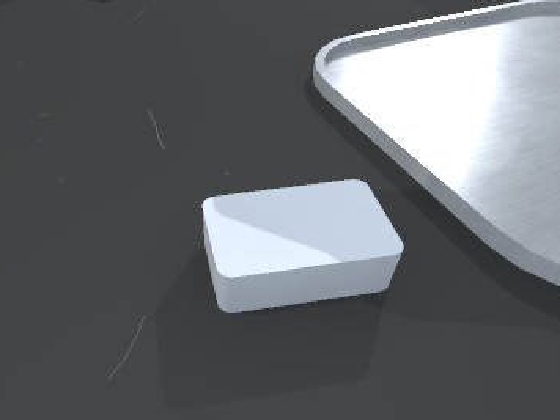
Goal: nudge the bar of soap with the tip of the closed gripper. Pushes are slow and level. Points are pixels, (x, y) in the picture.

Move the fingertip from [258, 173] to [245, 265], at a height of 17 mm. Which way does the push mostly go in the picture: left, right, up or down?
down

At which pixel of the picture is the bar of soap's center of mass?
[295, 243]

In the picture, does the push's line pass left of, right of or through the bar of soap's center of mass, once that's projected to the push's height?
Left of it

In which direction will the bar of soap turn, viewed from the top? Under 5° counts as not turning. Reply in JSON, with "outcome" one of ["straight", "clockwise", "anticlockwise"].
{"outcome": "anticlockwise"}
